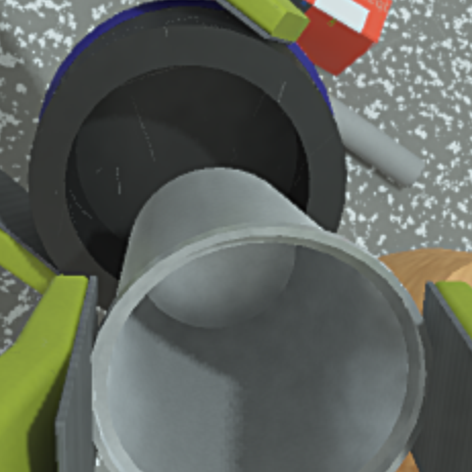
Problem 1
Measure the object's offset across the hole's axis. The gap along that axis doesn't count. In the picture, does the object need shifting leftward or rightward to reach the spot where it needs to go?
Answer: It needs shifting leftward.
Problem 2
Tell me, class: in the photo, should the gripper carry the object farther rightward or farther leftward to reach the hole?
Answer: It should carry it farther leftward.
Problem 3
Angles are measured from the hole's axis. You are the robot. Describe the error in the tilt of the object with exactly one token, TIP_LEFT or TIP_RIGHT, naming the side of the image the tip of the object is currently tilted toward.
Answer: TIP_LEFT
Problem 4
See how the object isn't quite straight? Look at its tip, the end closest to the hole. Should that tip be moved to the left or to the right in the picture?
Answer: Right
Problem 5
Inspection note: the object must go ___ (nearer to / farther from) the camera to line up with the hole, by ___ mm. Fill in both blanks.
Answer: Nearer to, 7.4 mm
